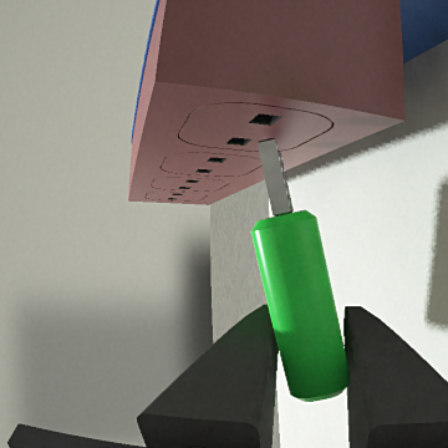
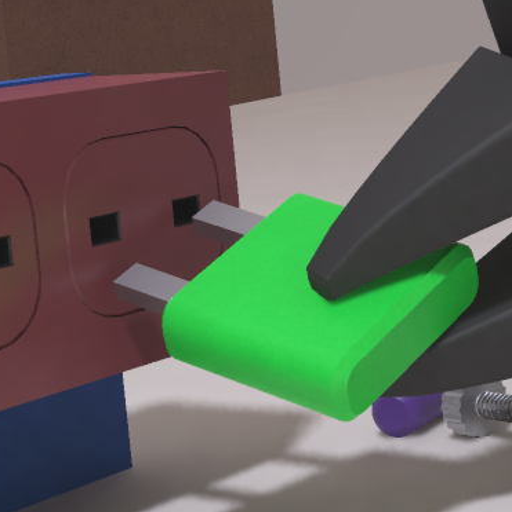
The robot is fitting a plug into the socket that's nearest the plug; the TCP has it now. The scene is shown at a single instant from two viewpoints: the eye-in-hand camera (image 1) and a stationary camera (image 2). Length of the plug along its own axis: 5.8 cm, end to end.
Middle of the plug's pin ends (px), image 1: (270, 147)
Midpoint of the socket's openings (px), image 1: (250, 131)
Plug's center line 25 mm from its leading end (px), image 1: (291, 245)
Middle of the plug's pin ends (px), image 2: (164, 247)
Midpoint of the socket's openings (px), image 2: (147, 219)
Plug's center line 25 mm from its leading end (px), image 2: (267, 282)
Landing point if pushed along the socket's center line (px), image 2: (150, 247)
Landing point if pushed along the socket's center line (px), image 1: (270, 134)

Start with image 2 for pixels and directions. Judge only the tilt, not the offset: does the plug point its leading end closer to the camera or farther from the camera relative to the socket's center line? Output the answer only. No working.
Closer

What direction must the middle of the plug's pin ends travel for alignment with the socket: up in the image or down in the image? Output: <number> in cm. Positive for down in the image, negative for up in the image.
-0.53

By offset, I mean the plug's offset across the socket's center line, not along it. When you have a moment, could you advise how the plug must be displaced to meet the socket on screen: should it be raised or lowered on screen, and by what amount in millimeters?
Raised, 5.3 mm

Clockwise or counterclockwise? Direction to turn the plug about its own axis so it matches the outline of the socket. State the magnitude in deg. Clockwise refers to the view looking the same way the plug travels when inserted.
24.5 deg clockwise

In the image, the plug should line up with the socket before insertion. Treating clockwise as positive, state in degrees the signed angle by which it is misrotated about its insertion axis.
-24.5°
